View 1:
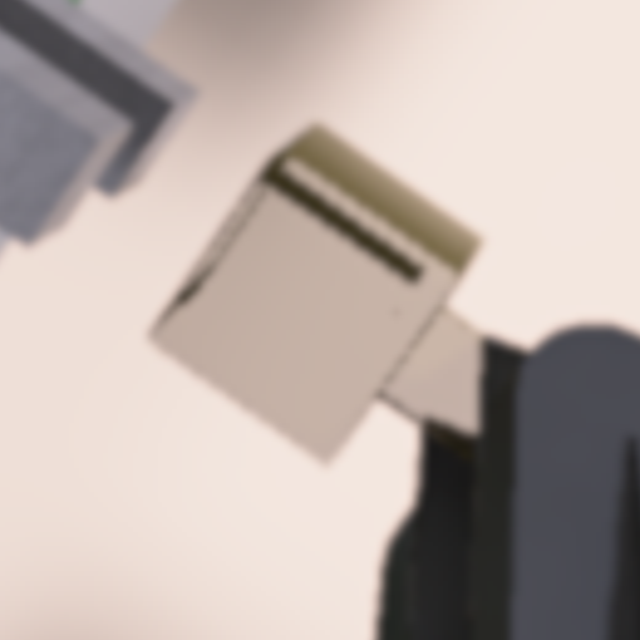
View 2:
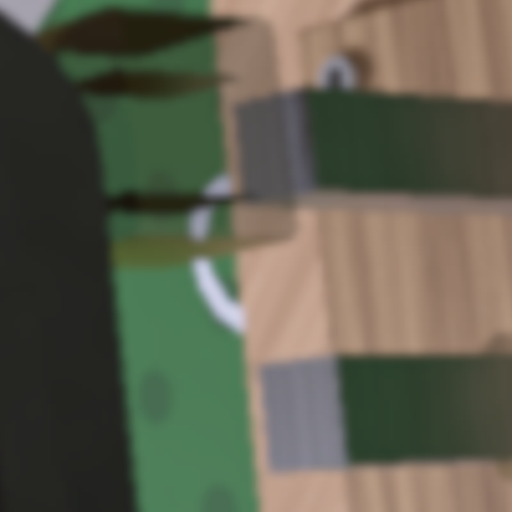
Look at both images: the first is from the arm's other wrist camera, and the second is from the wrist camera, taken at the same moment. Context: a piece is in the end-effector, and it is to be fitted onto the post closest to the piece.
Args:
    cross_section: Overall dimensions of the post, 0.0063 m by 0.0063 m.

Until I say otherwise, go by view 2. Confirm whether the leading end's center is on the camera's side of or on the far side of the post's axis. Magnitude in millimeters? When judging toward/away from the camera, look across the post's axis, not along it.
Camera's side, 1.2 mm

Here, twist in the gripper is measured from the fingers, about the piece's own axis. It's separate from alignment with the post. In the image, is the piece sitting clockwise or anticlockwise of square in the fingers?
clockwise

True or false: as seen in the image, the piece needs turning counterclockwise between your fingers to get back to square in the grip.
True

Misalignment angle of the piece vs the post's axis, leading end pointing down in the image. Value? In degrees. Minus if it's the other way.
0

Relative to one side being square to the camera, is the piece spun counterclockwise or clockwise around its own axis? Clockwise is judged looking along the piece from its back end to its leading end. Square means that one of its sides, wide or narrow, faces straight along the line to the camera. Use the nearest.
Counterclockwise

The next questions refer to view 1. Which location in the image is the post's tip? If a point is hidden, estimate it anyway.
(157, 145)

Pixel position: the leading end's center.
(232, 225)

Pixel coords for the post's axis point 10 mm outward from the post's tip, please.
(309, 252)

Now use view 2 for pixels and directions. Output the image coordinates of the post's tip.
(274, 146)

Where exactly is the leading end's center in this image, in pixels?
(214, 147)

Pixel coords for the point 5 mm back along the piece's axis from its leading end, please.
(148, 143)

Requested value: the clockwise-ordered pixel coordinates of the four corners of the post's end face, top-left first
(232, 103), (305, 85), (317, 192), (242, 207)

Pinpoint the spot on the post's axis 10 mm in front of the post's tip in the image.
(145, 140)

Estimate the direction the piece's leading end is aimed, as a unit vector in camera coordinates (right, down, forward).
[0.82, 0.10, 0.57]

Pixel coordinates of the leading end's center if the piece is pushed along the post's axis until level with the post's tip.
(288, 150)

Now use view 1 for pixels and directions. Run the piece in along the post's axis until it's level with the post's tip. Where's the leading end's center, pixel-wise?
(144, 163)
